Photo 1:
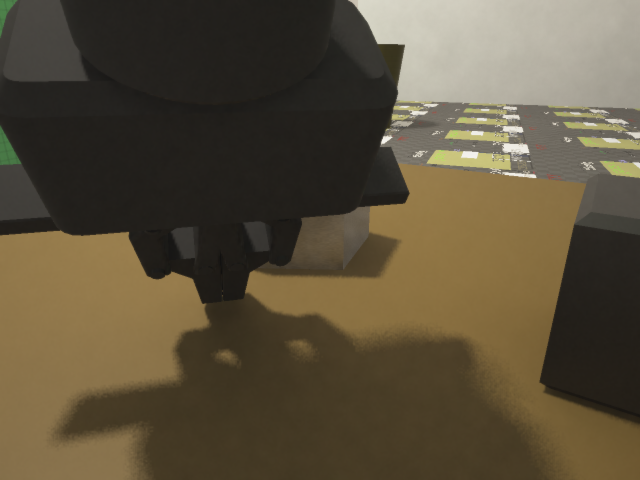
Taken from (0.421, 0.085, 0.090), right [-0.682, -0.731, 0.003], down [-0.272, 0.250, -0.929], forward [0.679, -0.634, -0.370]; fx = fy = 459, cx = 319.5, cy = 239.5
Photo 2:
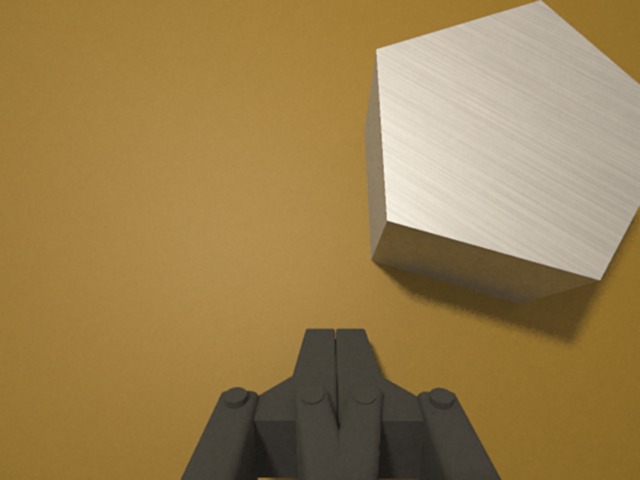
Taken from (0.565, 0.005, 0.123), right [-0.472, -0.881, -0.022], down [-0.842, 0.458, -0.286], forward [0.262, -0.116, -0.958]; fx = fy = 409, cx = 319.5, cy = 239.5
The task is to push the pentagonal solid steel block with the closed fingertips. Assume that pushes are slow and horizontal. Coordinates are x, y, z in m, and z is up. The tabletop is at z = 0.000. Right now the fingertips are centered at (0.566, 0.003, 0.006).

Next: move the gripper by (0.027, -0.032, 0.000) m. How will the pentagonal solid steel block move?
It slides, and turns clockwise by about 15° (seen from above).

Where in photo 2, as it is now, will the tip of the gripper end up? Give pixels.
(387, 217)

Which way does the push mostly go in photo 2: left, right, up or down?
up

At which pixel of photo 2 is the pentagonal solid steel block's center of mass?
(486, 162)

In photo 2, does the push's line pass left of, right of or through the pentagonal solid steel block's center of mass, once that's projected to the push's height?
Left of it

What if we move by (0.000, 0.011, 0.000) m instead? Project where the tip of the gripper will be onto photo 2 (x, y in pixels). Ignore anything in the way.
(299, 371)

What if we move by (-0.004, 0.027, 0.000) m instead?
(252, 417)

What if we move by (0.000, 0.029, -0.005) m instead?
(244, 402)
